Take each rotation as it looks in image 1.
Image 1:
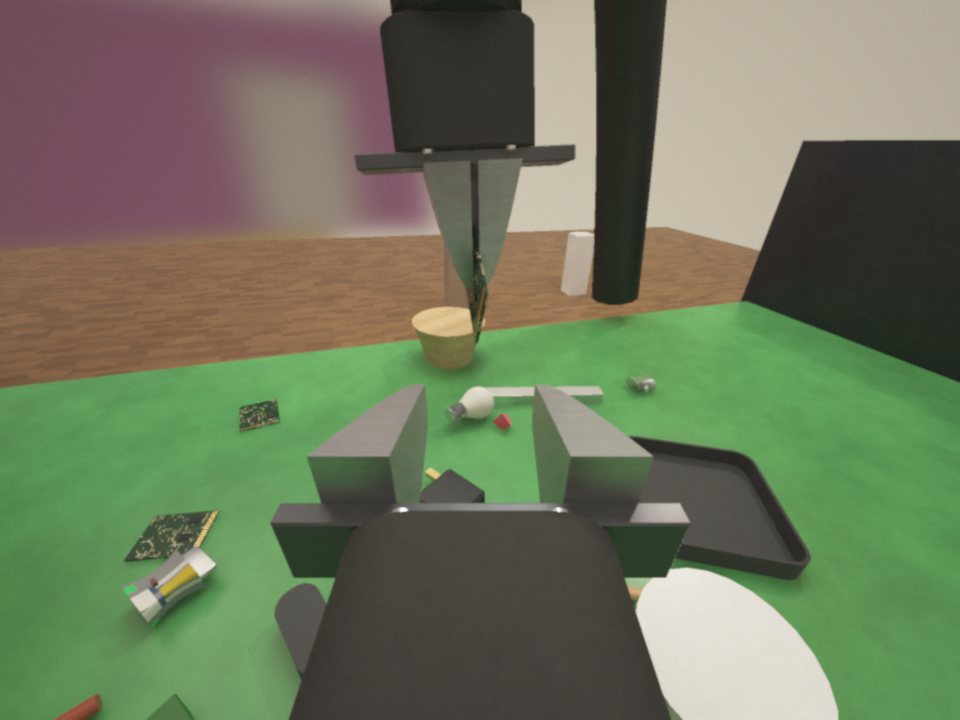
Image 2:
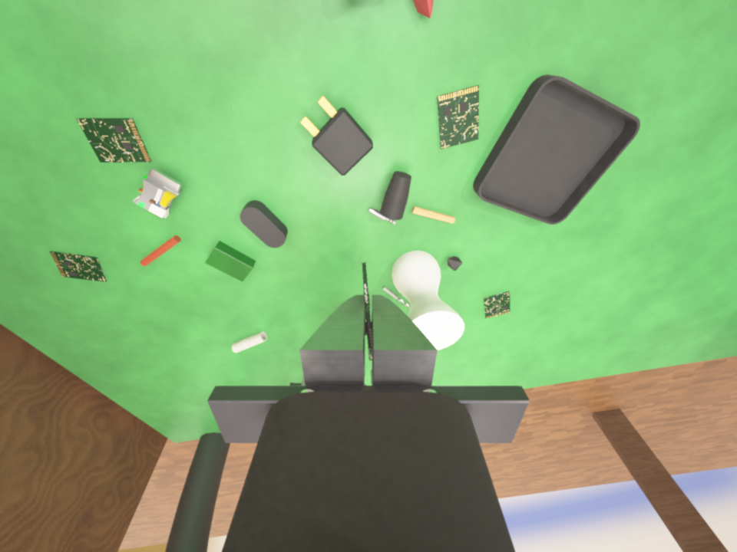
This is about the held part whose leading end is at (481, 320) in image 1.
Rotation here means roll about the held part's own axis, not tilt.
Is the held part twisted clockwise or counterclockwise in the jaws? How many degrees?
4.6° clockwise

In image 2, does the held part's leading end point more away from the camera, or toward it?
away
